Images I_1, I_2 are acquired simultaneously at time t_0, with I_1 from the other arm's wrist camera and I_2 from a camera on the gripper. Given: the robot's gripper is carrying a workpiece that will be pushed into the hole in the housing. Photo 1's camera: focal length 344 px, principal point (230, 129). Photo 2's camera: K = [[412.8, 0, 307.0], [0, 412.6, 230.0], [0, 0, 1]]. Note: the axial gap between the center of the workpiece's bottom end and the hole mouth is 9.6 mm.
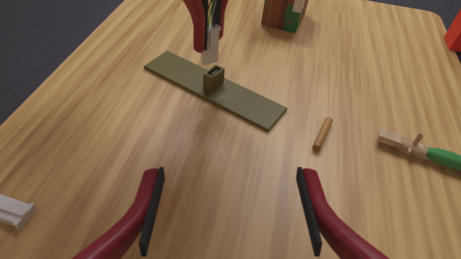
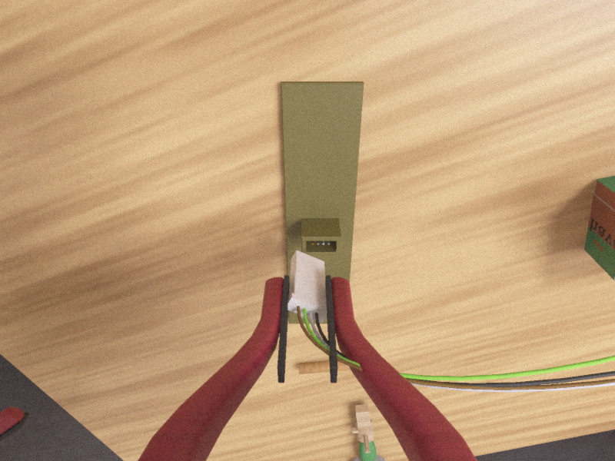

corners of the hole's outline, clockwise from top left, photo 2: (305, 240), (336, 240), (336, 251), (305, 251)

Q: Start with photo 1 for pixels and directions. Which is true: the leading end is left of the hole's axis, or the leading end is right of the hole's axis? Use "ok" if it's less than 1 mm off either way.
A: left
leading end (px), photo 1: (209, 62)
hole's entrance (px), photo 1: (214, 70)

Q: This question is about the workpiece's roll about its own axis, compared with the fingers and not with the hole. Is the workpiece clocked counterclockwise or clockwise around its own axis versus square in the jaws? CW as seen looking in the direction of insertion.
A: clockwise
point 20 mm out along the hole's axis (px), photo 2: (322, 281)

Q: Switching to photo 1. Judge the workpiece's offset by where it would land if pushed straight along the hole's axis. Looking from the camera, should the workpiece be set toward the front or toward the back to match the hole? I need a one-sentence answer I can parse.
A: It should be set toward the back.

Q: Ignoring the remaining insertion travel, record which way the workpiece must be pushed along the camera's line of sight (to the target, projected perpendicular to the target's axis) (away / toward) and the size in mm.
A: Away, 3.6 mm

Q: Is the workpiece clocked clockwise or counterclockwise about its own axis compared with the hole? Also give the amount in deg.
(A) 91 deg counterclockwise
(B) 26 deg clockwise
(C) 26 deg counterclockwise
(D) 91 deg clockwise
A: B

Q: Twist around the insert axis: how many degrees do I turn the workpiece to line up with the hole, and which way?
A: 26°, counterclockwise
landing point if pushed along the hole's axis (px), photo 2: (307, 244)
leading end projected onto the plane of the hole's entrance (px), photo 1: (209, 73)
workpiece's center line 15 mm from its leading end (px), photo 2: (307, 287)
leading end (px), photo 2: (307, 260)
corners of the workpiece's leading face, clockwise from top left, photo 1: (200, 62), (215, 58), (218, 61), (203, 65)
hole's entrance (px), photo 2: (321, 246)
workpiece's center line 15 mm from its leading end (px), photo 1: (209, 42)
